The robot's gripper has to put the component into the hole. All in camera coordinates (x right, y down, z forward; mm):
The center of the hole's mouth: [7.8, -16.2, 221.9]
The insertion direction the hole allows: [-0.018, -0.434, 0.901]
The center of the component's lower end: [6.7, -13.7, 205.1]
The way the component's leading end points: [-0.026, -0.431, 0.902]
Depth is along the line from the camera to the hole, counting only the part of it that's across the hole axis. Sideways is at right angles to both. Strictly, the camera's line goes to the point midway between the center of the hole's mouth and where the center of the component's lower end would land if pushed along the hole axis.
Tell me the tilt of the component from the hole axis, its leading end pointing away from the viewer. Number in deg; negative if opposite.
0.1

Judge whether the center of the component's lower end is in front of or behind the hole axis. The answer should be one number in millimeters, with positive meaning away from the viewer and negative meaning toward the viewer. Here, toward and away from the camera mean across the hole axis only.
-5.1

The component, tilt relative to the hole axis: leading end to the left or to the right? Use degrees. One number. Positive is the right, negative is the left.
-0.5

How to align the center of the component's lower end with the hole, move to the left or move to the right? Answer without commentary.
Right
